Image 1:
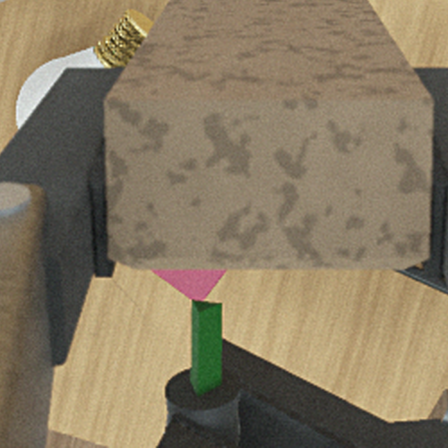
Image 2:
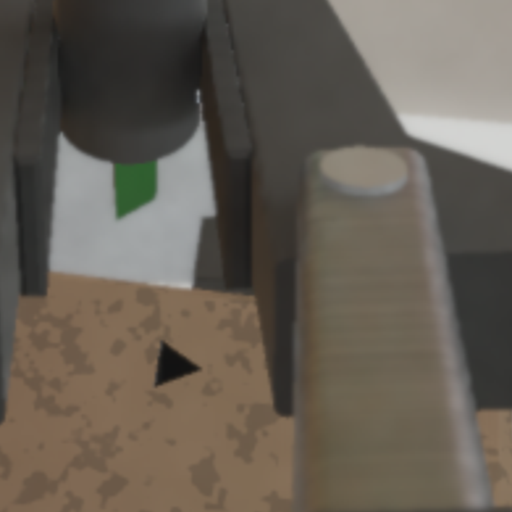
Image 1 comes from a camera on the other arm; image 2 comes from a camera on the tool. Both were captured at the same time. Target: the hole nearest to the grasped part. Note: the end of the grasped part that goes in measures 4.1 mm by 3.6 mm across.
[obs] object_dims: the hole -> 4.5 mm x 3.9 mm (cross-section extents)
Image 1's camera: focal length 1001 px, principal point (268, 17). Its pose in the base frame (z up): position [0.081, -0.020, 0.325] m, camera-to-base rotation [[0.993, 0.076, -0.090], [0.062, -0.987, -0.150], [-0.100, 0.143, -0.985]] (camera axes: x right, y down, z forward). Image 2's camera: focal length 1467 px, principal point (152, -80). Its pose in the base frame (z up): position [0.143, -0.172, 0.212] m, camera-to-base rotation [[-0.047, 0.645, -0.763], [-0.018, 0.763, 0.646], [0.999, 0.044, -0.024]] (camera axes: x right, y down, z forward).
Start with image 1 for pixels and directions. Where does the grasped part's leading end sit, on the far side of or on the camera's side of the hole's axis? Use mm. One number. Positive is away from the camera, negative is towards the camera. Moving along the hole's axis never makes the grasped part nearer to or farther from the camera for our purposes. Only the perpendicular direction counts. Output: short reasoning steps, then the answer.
Image 1: tip at (204, 304), hole at (230, 166)
Image 2: tip at (128, 201), hole at (172, 365)
Let g be the gap along the axis, d the offset away from image 1's camera, and s the offset to the right in image 1
s ≈ -3.3 mm
In image 1 it looks 17.1 mm out along the axis: 0.95 g - 0.31 d = 17.1
In image 2 it looks -3.7 mm across the axis (right is positive): -0.98 d - 0.19 s = -3.7
Solving: g = 19.4 mm, d = 4.4 mm
Final answer: 4.4
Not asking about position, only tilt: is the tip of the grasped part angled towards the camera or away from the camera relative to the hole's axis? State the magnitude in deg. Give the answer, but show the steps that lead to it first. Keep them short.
Tip at (204, 304)
10 mm back along its center line: (203, 379)
If it were straight, that would be at (205, 378)
The difference has a component of 0.8 px towards the camera
At about 4.11 px/mm, that's 0.8 / 4.11 = 0.2 mm
Its tail end leans asin(0.2 / 10) = 1° that way, so its tip points away from the camera
Final answer: 1 degree away
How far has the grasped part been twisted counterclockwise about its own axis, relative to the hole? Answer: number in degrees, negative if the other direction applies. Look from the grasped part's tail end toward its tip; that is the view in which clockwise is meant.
13
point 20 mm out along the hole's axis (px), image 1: (231, 325)
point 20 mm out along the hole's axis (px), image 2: (172, 238)
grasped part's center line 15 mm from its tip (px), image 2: (129, 82)
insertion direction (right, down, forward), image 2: [0.01, 0.72, 0.69]
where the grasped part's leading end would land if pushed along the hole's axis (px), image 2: (132, 325)
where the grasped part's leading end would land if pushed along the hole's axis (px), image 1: (202, 155)
